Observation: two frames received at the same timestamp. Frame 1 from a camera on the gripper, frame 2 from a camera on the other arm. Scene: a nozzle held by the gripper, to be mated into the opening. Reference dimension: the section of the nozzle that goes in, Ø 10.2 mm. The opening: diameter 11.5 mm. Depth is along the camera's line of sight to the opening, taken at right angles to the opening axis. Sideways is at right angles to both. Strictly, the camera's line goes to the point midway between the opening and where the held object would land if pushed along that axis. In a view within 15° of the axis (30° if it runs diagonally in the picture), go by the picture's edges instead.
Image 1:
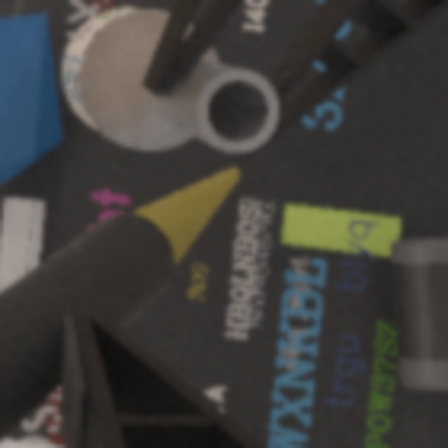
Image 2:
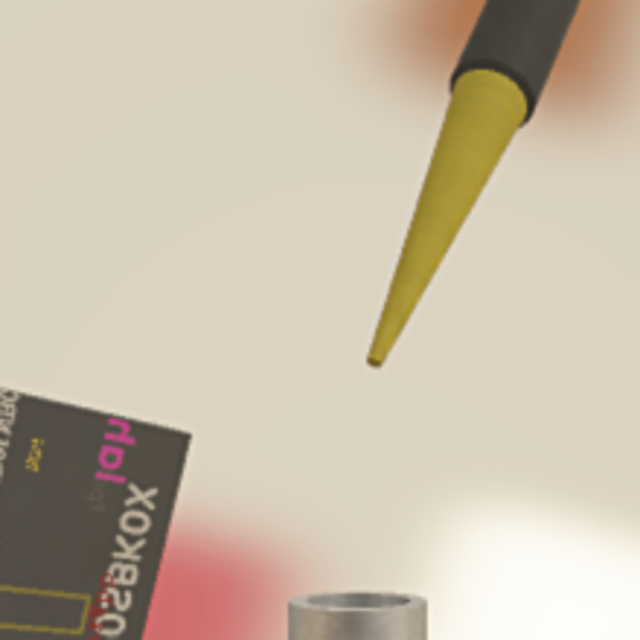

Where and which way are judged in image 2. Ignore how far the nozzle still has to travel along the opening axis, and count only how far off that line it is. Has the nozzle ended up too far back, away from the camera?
Yes
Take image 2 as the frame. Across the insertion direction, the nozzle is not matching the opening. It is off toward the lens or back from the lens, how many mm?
Back from the lens, 11 mm.
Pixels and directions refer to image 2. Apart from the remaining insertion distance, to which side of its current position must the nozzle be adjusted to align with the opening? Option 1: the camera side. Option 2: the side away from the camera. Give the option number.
1
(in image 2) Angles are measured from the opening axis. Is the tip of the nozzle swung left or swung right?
It's swung left.
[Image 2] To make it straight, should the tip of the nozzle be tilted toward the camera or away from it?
The tip should be tilted 27° away from the camera.
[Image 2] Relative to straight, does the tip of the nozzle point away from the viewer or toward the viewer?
toward
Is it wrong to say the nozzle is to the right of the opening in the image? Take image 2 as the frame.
No
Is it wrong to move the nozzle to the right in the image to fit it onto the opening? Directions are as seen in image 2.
Yes
